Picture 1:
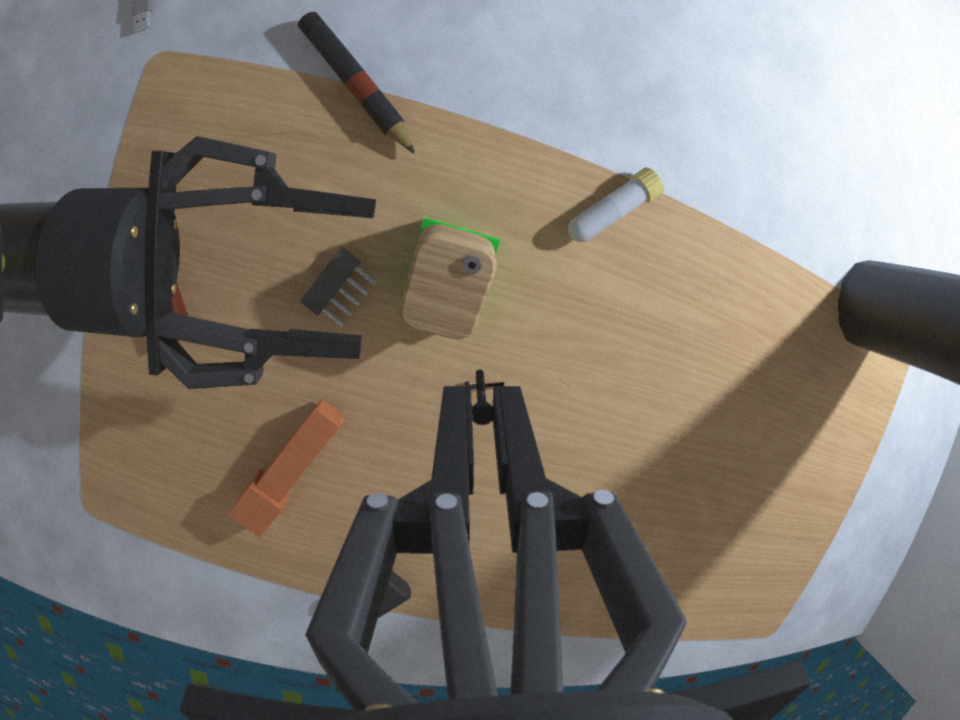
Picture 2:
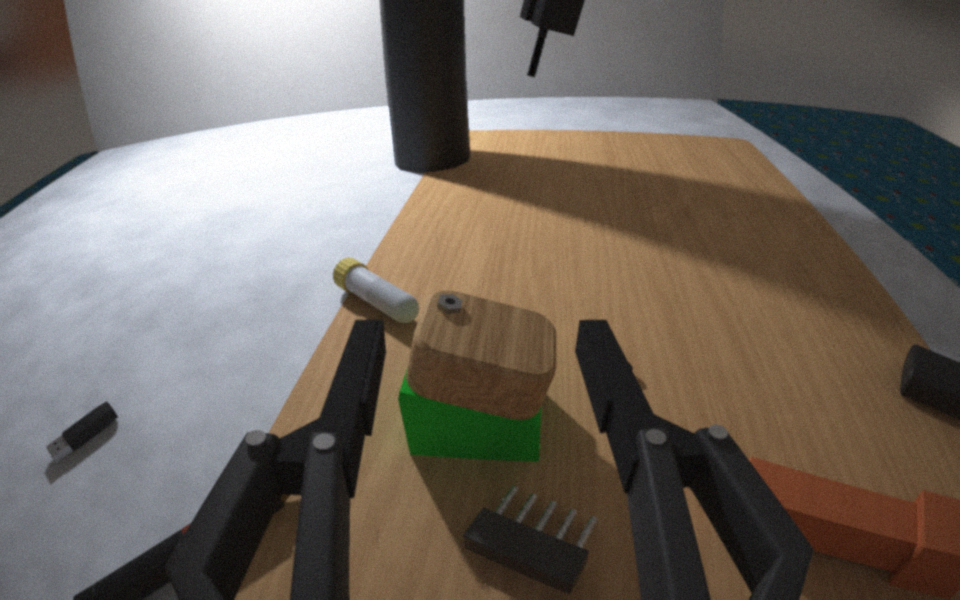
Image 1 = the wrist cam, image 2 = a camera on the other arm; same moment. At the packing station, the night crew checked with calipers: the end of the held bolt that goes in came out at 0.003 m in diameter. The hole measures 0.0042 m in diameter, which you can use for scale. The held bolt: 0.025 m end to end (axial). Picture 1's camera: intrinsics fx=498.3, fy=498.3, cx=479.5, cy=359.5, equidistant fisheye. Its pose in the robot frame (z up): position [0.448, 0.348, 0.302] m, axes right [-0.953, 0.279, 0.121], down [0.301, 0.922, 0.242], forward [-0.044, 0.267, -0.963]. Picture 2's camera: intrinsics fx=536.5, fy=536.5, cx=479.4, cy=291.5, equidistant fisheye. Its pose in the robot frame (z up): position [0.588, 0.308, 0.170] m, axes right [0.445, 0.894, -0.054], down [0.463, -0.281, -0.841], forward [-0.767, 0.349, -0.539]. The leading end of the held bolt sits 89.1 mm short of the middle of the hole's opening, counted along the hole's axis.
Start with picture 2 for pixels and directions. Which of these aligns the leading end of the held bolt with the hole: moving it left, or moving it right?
left

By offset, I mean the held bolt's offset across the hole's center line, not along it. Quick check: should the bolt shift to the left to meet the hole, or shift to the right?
It should shift to the left.

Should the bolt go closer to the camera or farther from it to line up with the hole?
Closer
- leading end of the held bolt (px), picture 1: (479, 372)
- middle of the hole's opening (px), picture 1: (471, 265)
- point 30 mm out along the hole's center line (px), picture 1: (473, 287)
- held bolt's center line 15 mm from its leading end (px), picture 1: (481, 397)
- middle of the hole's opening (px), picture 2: (450, 301)
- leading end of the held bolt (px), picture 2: (531, 76)
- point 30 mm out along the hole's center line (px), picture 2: (466, 233)
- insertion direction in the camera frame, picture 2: [-0.22, 0.80, 0.55]
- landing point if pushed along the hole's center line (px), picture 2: (470, 301)
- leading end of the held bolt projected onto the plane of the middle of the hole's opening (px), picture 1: (473, 280)

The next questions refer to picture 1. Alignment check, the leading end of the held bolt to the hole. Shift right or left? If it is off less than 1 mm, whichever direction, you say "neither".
neither
